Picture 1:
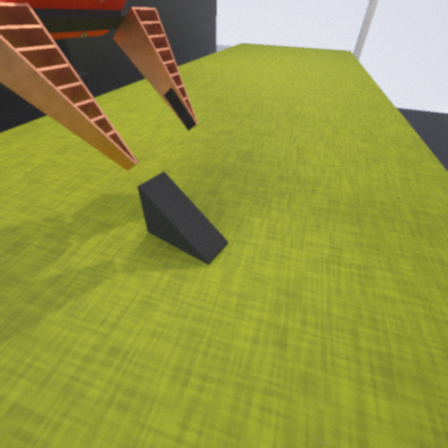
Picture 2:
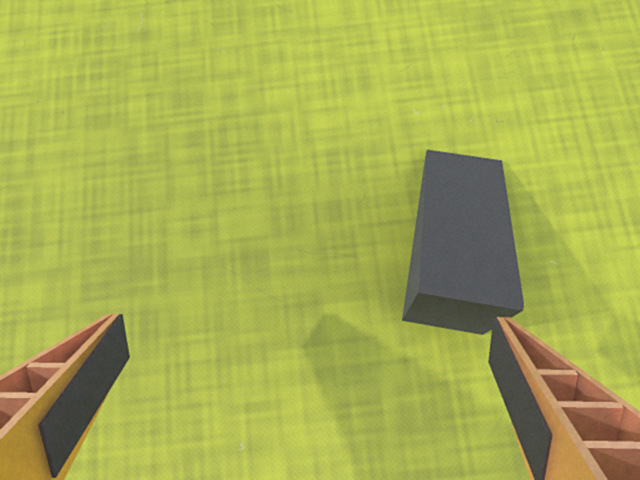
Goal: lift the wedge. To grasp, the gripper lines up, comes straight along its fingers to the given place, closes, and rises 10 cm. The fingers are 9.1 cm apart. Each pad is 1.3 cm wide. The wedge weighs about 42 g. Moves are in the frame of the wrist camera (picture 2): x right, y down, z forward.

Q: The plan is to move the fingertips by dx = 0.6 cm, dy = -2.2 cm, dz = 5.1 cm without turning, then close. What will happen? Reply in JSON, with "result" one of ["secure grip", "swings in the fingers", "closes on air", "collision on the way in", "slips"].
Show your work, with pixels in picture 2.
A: Open fingertips: (194, 245) and (462, 247)
Their height above the table: 1.5 cm
Way in: a finger hits the wedge at (507, 307).
Answer: {"result": "collision on the way in"}
